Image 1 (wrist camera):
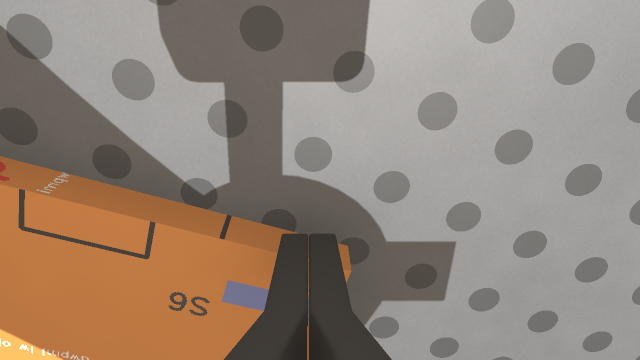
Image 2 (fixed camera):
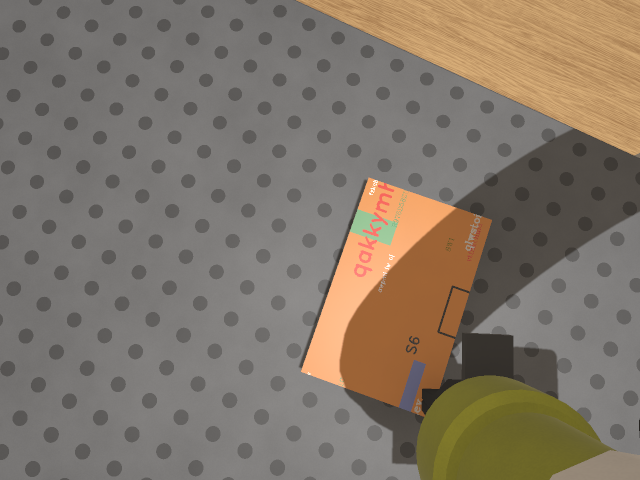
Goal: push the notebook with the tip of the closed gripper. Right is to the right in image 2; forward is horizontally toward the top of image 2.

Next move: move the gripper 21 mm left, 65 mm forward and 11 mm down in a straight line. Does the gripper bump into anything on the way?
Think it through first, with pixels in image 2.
Path of the gripper's tip: (436, 400) to (399, 301)
Height above the table: 13 mm to 2 mm
After 6 mm, a finger hits the notebook at (441, 380).
Answer: Yes.
